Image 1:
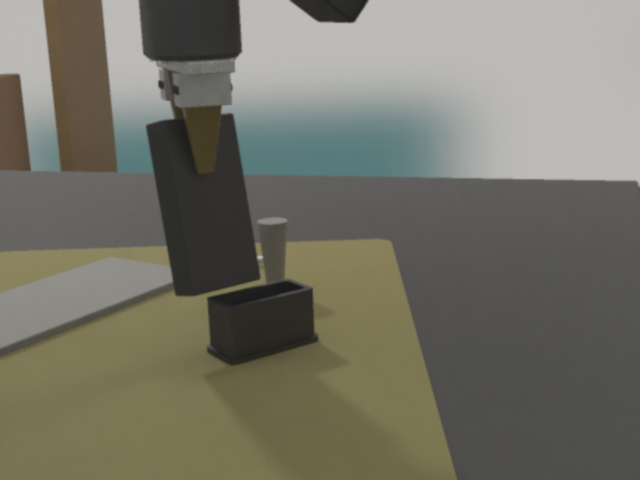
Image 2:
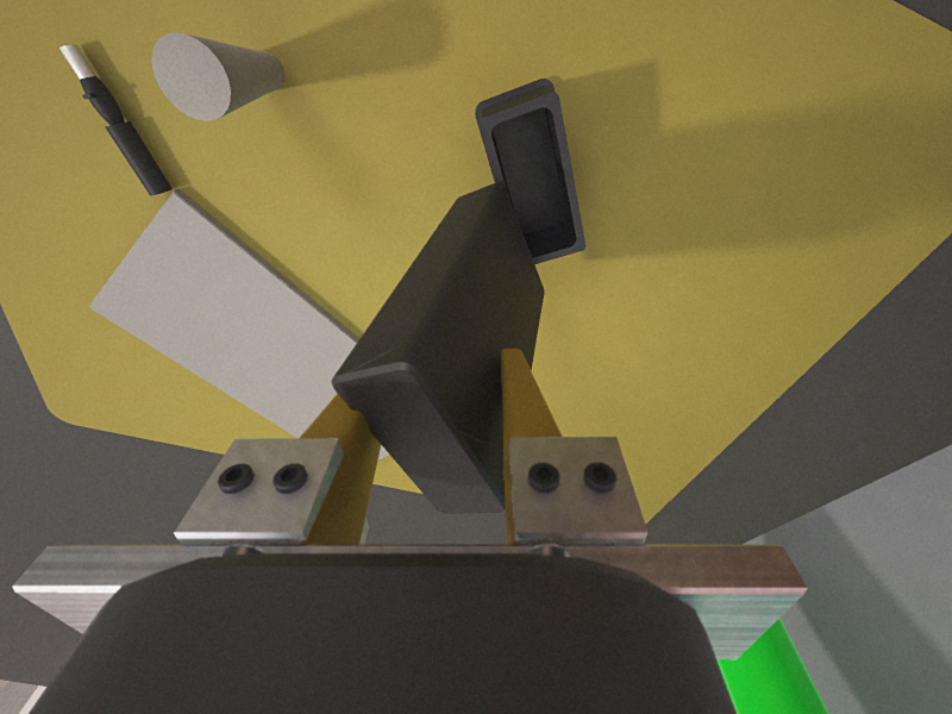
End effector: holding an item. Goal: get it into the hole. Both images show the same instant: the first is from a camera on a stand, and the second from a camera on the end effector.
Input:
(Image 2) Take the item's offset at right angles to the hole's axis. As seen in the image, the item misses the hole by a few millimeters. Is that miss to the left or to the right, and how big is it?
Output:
To the left, 16 mm
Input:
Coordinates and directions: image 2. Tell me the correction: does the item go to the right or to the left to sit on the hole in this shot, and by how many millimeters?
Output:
To the right, 16 millimeters
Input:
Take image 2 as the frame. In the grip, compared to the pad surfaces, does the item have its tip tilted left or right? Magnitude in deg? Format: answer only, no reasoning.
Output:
11 degrees right
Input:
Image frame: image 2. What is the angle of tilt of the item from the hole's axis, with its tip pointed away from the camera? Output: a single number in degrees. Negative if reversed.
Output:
-1
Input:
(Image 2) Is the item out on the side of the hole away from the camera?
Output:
Yes
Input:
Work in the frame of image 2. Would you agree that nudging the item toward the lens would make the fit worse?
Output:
No
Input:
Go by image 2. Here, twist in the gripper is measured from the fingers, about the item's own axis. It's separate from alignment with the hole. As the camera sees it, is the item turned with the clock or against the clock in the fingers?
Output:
against
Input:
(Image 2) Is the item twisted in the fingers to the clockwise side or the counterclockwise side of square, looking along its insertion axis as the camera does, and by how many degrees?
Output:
the counterclockwise side, 23 degrees
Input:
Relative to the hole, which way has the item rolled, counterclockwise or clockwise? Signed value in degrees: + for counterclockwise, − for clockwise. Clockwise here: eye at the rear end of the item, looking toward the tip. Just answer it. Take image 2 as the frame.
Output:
6
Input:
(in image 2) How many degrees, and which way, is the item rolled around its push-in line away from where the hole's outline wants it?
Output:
6° counterclockwise.
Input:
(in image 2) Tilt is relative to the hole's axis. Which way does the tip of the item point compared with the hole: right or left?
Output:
Right
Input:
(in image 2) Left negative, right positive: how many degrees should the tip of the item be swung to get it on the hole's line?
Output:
-12°
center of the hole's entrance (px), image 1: (260, 292)
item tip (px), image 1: (218, 287)
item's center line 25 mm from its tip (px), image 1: (211, 242)
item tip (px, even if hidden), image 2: (502, 249)
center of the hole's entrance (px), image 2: (537, 190)
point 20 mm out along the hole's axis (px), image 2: (543, 209)
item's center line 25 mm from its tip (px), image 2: (490, 283)
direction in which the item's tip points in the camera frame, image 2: [0.20, -0.64, 0.74]
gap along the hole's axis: 2 mm
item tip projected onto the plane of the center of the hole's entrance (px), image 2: (502, 246)
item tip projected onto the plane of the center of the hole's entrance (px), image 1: (219, 291)
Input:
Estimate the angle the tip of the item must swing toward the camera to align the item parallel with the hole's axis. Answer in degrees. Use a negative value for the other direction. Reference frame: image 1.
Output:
-10
